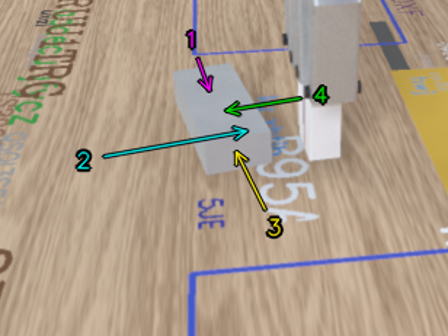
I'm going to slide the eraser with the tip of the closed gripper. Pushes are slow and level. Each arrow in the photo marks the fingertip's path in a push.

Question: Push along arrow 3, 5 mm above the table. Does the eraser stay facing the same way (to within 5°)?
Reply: Yes.
